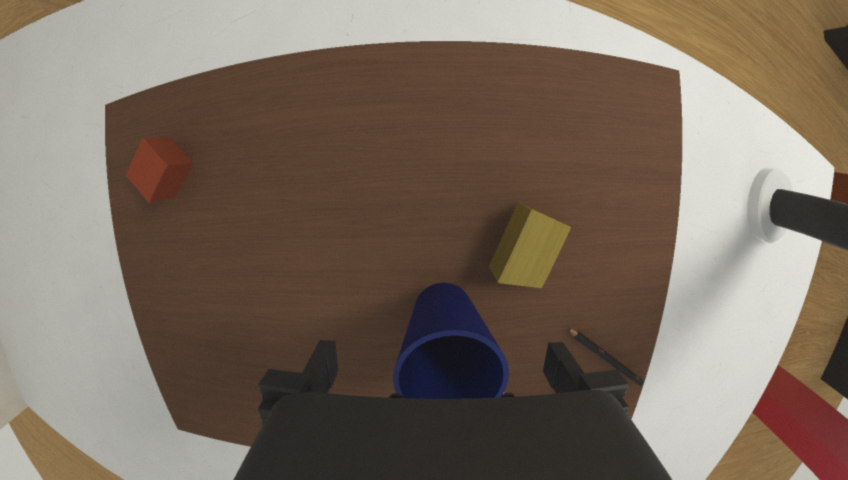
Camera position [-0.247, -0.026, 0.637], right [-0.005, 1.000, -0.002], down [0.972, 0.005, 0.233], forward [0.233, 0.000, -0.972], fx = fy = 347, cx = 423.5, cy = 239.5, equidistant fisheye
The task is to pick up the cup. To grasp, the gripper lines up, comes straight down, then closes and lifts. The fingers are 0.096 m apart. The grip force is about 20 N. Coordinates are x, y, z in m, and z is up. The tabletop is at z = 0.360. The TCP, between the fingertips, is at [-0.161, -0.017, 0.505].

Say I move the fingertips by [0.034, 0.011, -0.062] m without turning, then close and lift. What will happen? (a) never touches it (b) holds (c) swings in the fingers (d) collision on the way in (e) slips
b

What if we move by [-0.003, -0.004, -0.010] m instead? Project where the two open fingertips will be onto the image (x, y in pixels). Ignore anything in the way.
[333, 338] and [533, 341]

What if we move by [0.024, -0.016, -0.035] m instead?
[327, 356] and [494, 360]

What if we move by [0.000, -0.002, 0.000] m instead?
[332, 355] and [540, 357]

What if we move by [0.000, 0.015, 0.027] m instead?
[358, 395] and [596, 387]
